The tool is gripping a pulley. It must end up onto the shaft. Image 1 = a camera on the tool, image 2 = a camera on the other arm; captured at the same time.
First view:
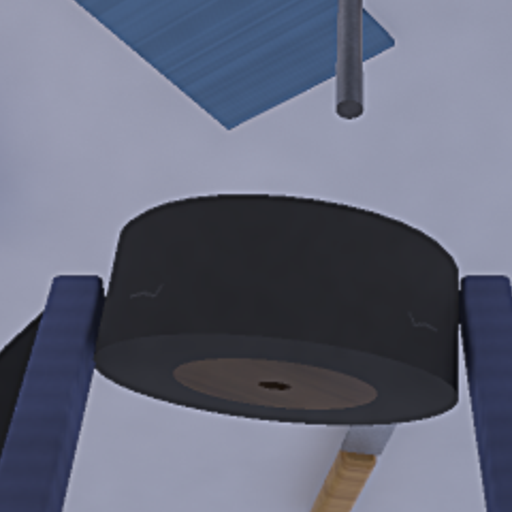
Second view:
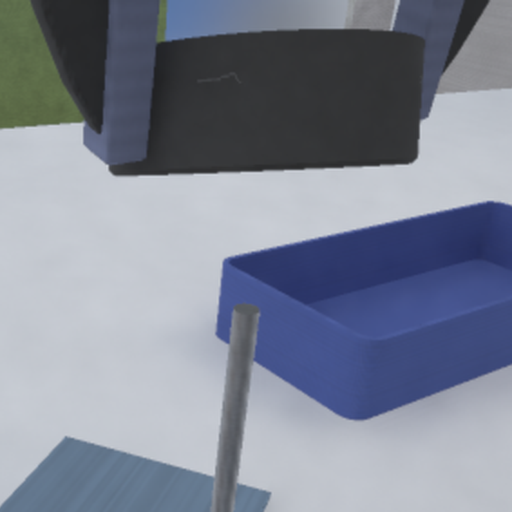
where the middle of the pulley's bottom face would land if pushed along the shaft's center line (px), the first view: [294, 157]
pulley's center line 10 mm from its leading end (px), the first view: [279, 336]

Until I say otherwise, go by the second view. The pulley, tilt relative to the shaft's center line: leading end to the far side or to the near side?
near side

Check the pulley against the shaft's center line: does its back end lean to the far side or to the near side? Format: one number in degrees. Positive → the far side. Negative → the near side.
14

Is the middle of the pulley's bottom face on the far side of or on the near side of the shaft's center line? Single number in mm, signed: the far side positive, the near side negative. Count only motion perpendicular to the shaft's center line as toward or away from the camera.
13.3
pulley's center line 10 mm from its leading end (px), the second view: [259, 98]
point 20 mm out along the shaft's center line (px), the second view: [263, 172]
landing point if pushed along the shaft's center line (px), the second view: [247, 274]
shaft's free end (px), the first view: [349, 109]
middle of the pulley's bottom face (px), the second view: [259, 169]
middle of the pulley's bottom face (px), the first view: [288, 257]
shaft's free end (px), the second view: [246, 308]

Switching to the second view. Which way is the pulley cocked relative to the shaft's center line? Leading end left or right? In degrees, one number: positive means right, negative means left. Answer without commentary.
7

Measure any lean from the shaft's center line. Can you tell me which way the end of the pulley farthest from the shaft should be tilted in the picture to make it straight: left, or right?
Right

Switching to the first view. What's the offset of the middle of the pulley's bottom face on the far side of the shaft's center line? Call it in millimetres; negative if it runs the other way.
10.9

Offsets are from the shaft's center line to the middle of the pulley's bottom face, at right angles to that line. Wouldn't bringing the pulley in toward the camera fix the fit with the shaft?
Yes
